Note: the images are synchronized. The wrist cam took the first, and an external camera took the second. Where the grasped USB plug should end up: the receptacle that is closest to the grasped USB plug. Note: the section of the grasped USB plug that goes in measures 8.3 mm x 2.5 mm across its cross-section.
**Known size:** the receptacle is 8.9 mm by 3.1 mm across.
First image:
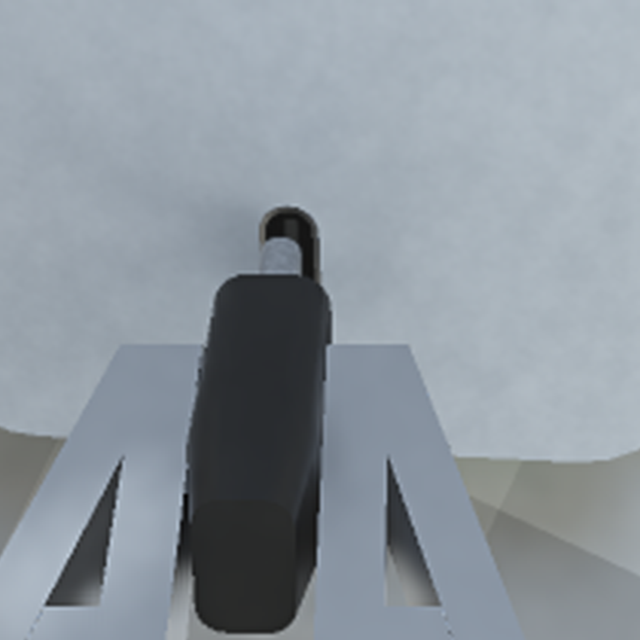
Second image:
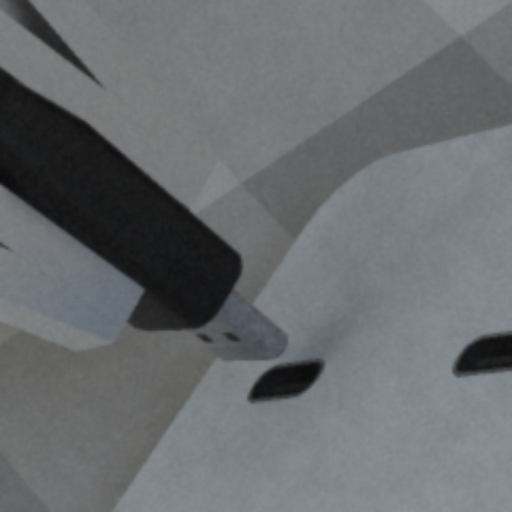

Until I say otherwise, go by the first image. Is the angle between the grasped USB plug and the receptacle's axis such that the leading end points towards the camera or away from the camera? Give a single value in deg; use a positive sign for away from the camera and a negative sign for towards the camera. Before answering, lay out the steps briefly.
If it were straight, the grasped USB plug would be seen about 34° from end-on
It's seen about 29° from end-on
Its back end leans 34 - 29 = 5° towards the camera, so its leading end points away from the camera
Answer: 5
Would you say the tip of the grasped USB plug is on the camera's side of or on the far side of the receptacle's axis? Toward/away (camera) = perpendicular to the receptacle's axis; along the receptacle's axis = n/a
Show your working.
The first image: leading end at (282, 294), receptacle at (291, 270)
The second image: leading end at (256, 349), receptacle at (286, 381)
Let g be the gap along the axis, d the offset away from the first image's camera, and s the offset to the right in the first image
s ≈ -0.2 mm
In the first image it looks 1.6 mm out along the axis: 0.55 g + 0.83 d = 1.6
In the second image it looks 3.3 mm out along the axis: 0.93 g + 0.37 d - 0.06 s = 3.3
Solving: g = 3.8 mm, d = -0.6 mm
Answer: camera's side
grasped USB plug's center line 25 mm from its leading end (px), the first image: (250, 520)
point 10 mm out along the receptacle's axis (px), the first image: (267, 359)
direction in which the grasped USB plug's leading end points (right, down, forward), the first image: [0.02, -0.55, 0.84]
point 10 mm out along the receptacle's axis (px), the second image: (195, 297)
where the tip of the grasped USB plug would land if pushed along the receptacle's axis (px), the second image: (290, 380)
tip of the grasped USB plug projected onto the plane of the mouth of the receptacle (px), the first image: (291, 261)
